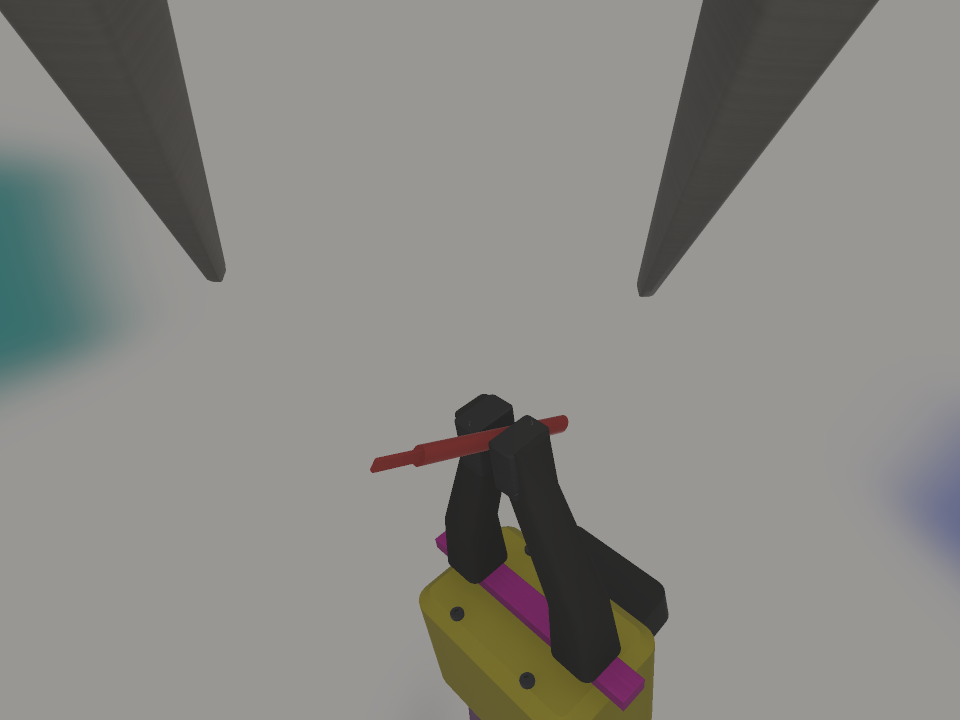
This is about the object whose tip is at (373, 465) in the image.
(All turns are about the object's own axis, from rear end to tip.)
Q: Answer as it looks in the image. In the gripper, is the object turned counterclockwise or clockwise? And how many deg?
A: clockwise, 16 deg
